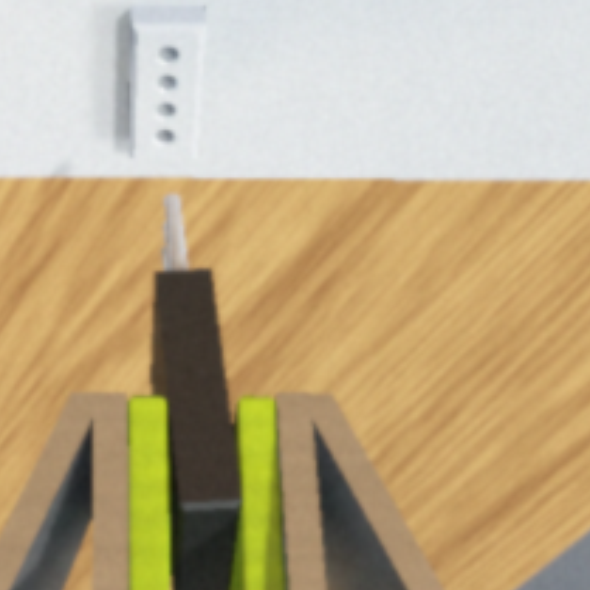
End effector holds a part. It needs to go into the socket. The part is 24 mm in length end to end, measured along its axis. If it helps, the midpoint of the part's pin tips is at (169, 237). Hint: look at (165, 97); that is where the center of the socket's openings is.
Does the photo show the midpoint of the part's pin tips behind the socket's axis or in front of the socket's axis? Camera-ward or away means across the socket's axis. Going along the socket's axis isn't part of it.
behind

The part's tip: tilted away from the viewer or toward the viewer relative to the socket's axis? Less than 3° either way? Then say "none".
none

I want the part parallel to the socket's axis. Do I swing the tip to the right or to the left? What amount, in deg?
right, 4.0°

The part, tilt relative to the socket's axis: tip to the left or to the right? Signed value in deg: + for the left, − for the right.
4.0

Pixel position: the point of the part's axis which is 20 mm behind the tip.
(199, 495)

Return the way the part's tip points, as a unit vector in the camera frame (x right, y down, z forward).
[-0.08, -0.84, 0.54]

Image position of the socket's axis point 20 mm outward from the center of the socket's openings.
(171, 334)

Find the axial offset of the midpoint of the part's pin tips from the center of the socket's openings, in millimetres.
9.3 mm

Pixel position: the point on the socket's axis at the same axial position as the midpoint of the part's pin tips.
(168, 202)

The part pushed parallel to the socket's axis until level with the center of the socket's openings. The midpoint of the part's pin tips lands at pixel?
(166, 133)
